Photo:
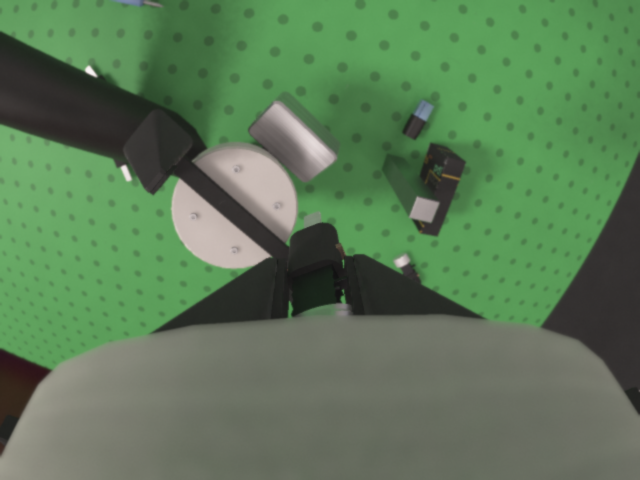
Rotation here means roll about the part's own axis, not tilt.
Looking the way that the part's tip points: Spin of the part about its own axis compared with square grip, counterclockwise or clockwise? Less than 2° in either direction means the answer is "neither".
counterclockwise
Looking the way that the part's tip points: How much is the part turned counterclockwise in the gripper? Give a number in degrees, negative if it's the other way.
+21
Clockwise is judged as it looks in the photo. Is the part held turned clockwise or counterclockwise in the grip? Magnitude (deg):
counterclockwise, 21°
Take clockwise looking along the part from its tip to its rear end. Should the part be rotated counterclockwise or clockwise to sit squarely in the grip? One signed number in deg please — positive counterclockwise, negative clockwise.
+21
